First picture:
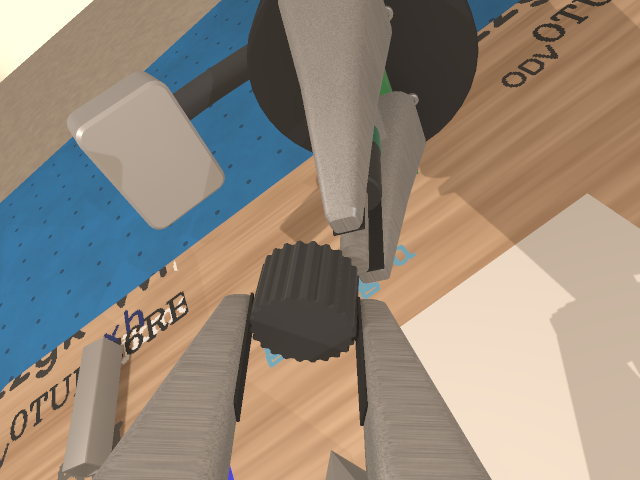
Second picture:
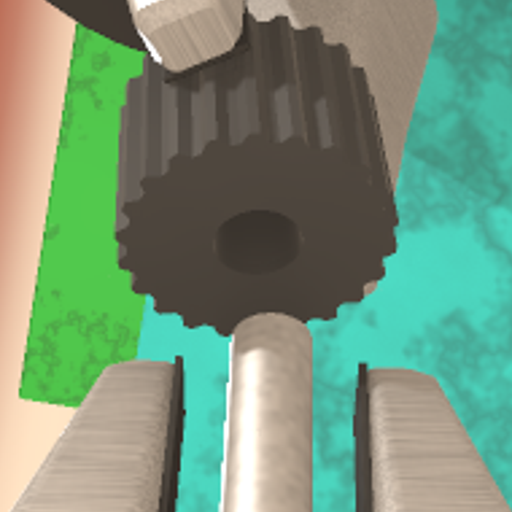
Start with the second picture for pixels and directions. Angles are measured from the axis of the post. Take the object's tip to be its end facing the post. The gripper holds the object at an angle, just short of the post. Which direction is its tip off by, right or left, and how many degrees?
Right, 5 degrees
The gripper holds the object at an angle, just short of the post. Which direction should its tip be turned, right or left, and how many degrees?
Left, 5 degrees
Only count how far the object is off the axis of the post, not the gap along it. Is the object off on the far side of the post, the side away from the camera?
No
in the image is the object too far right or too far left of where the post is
too far left
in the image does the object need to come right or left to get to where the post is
right
